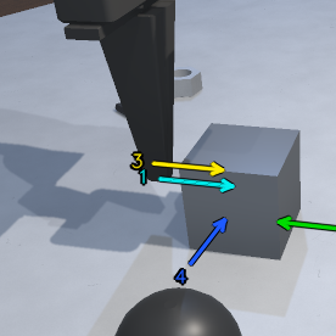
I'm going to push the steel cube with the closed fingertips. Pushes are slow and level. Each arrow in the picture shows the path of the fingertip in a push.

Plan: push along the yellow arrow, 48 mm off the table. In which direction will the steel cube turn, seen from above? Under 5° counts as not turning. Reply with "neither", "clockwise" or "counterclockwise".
counterclockwise
